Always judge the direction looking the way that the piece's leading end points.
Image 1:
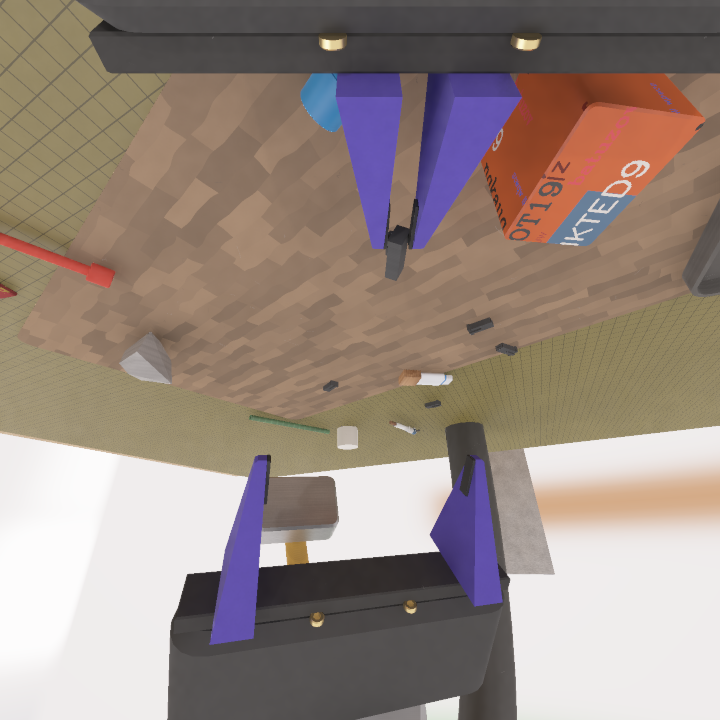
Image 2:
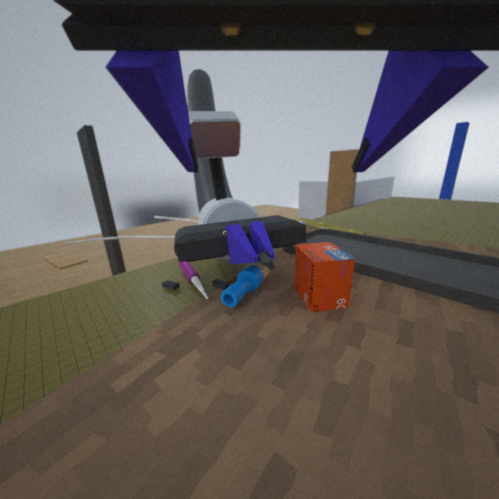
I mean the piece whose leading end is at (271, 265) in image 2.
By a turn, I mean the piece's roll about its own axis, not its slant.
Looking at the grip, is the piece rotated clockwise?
Yes
